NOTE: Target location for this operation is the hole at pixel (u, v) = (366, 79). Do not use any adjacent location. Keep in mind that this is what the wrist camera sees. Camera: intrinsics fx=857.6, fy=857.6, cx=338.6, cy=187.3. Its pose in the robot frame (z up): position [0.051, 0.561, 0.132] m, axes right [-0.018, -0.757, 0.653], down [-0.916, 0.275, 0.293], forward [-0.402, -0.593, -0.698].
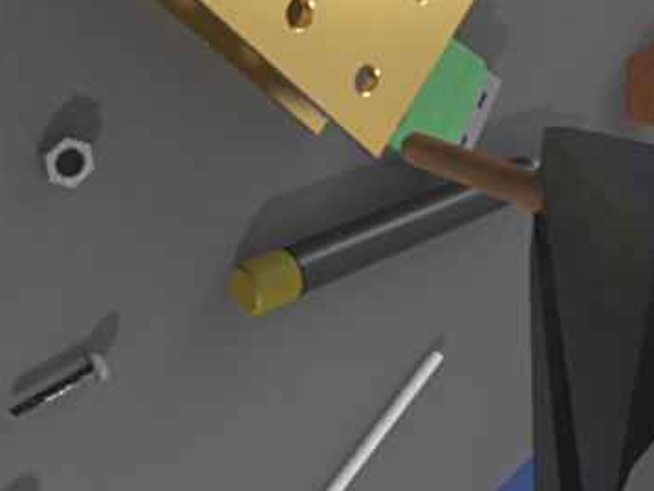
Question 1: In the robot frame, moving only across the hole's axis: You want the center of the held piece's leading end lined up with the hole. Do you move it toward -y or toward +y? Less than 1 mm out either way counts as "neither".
-y
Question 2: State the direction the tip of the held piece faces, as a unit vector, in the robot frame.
[0.00, 0.00, -1.00]
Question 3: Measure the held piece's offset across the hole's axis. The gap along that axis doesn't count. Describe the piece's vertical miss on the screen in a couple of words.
Too far down
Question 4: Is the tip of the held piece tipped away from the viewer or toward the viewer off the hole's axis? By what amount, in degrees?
0°
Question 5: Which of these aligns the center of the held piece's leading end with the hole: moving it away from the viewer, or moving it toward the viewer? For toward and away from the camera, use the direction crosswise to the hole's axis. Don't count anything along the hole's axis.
away
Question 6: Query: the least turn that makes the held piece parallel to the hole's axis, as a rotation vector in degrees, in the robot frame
[0, 0, 0]
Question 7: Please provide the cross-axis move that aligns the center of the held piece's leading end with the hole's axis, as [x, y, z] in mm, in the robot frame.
[5.9, -11.8, 0.0]
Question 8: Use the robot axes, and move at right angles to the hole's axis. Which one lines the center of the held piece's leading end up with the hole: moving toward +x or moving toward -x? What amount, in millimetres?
+x, 5.9 mm
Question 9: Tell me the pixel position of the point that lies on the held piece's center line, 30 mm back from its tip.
[524, 187]
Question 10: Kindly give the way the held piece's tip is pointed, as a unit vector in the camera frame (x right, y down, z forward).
[-0.65, -0.29, 0.70]
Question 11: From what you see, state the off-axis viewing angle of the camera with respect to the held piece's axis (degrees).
49°
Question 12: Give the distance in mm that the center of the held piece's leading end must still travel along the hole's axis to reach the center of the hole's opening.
24.4 mm
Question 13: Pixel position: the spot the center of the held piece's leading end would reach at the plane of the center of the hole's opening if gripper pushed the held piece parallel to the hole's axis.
[327, 115]
